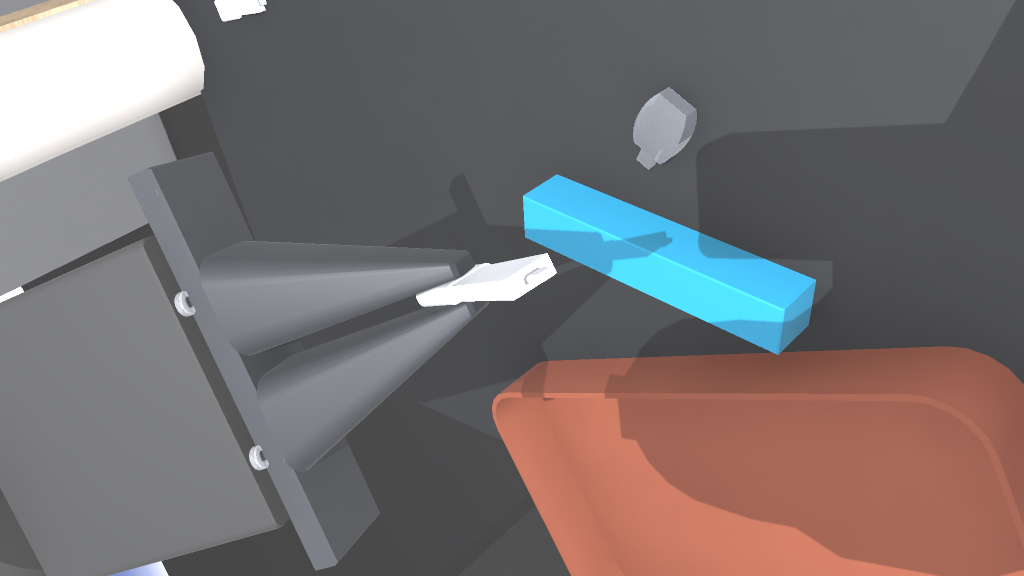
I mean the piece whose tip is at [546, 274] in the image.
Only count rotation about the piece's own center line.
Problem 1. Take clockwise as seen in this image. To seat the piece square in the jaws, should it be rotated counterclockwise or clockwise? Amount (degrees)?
4.8° clockwise
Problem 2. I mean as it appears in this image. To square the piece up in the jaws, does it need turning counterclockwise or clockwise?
clockwise
